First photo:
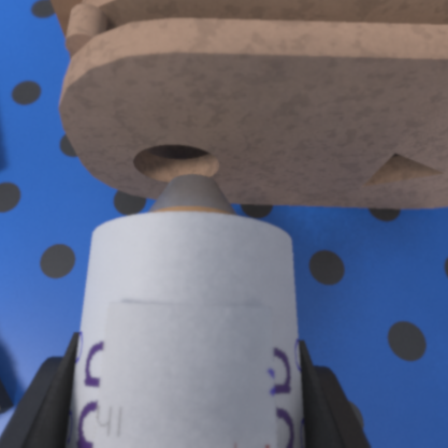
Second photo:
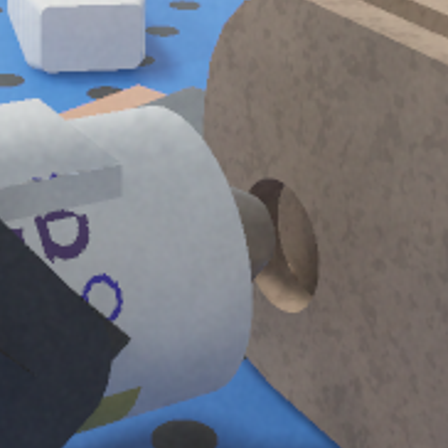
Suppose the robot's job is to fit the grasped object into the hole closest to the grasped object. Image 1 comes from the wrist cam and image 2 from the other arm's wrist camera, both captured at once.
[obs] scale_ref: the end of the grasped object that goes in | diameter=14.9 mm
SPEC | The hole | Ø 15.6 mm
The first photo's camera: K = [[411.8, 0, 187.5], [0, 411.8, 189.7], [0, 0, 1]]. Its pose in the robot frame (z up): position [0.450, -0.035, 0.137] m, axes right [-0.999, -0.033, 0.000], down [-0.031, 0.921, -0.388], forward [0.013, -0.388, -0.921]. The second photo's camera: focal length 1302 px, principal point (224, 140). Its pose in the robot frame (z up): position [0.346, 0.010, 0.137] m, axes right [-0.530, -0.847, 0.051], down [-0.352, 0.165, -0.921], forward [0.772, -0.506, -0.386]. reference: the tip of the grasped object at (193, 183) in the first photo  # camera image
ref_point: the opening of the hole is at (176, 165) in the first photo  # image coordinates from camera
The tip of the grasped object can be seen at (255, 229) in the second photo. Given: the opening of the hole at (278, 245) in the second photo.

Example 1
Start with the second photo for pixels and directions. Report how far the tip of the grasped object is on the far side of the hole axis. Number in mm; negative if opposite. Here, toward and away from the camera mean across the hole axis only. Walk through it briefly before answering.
The second photo: tip at (255, 229), hole at (278, 245)
The first photo: tip at (193, 183), hole at (176, 165)
Let g be the gap along the axis, d the offset away from the second photo's camera, and s the offset downward in the second photo
s ≈ -2.3 mm
In the second photo it looks 2.0 mm out along the axis: 0.85 g + 0.53 d = 2.0
In the first photo it looks 3.0 mm across the axis (right is positive): -0.82 d + 0.57 s = 3.0
Solving: g = 5.6 mm, d = -5.3 mm
Final answer: -5.3
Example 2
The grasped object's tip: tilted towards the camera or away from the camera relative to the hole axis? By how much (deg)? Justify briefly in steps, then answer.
If it were straight, the grasped object would be seen about 59° from end-on
It's seen about 59° from end-on
Its rear end leans 59 - 59 = 0°
Final answer: 0 degrees
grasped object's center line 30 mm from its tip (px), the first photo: (187, 383)
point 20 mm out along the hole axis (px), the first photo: (170, 275)
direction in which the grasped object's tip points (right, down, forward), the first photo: [0.03, -0.92, 0.39]
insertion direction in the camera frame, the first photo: [0.03, -0.92, 0.39]
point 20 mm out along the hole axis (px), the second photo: (122, 284)
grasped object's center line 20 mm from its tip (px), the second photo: (89, 269)
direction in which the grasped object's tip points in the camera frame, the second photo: [0.85, -0.16, 0.51]
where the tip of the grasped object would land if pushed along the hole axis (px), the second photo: (297, 219)
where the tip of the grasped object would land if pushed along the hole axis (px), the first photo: (194, 153)
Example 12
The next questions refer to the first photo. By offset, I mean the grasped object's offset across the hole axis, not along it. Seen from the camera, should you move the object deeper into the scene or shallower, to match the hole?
Deeper
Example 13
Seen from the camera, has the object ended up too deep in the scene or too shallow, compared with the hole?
Too shallow
